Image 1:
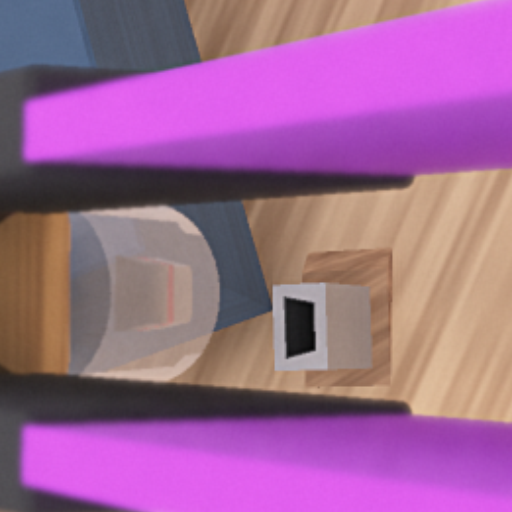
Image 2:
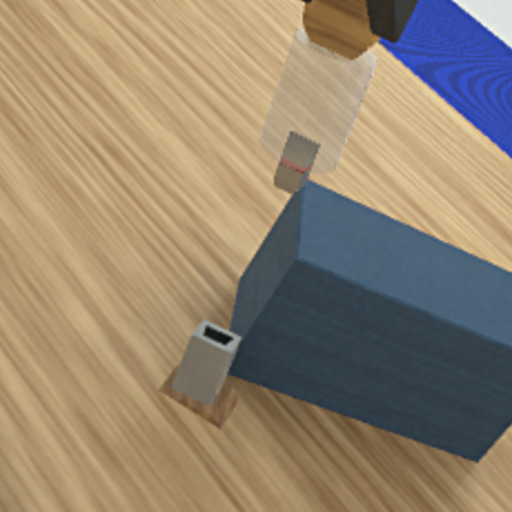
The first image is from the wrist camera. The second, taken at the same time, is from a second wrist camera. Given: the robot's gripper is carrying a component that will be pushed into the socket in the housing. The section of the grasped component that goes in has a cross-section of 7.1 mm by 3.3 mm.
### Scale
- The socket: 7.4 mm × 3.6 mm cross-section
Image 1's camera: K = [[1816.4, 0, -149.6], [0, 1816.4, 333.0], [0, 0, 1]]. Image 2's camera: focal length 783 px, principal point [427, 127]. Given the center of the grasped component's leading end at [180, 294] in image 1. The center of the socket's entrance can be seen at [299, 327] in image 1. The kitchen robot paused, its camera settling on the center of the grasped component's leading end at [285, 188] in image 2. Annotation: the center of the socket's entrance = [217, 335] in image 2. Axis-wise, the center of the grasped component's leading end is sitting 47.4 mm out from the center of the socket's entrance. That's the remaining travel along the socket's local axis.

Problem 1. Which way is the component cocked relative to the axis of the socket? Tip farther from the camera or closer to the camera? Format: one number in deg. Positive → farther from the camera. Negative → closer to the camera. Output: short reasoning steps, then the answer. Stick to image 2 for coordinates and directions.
Tip at [285, 188]
30 mm back along its center line: [329, 66]
If it were straight, that would be at [333, 67]
The difference has a component of 1.1 px closer to the camera
At about 1.67 px/mm, that's 1.1 / 1.67 = 0.7 mm
Its rear end leans asin(0.7 / 30) = 1° that way, so its tip points farther from the camera
Final answer: 1
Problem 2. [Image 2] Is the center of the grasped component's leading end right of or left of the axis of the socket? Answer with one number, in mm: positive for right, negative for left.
1.9
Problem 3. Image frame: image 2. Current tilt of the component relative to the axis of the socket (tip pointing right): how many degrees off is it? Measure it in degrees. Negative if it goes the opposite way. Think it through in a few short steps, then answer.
Tip at [285, 188]
30 mm back along its center line: [329, 66]
If it were straight, that would be at [333, 67]
The difference has a component of 4.2 px left
At about 5.0 px/mm, that's 4.2 / 5.0 = 0.8 mm
Its rear end leans asin(0.8 / 30) = 2° that way, so its tip points right
Final answer: 2
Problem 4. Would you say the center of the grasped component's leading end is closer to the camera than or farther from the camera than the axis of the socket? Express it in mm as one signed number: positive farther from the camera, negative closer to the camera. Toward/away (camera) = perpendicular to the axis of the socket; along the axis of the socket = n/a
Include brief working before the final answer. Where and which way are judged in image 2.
Image 2: tip at [285, 188], socket at [217, 335]
Image 1: tip at [180, 294], socket at [299, 327]
Let g be the gap along the axis, d the offset away from image 2's camera, and s the offset to the right in image 2
s ≈ 1.9 mm
In image 2 it looks 33.1 mm out along the axis: 0.76 g + 0.64 d = 33.1
In image 1 it looks 11.6 mm out along the axis: 0.33 g + 0.92 d + 0.22 s = 11.6
Solving: g = 47.7 mm, d = -5.0 mm
Final answer: -5.0
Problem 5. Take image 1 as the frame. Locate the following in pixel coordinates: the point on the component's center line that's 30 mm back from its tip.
[51, 293]
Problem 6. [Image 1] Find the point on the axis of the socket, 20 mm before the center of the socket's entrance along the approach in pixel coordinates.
[239, 325]
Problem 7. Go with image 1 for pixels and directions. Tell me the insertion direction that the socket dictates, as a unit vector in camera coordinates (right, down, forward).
[0.55, 0.01, 0.84]
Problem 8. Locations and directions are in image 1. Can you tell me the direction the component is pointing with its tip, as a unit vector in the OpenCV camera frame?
[0.52, -0.02, 0.85]
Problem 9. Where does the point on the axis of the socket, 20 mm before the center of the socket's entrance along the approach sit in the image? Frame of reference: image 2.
[242, 271]
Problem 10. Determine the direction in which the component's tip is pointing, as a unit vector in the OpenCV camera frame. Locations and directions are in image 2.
[-0.37, 0.85, 0.38]
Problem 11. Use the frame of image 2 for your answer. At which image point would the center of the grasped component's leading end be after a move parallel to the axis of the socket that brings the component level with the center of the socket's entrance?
[219, 351]
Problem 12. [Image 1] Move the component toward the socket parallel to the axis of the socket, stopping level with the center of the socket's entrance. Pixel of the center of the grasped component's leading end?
[334, 303]
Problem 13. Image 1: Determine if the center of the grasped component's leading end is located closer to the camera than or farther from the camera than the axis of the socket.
closer
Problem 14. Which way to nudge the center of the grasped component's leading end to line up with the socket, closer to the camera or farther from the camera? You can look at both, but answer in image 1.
farther
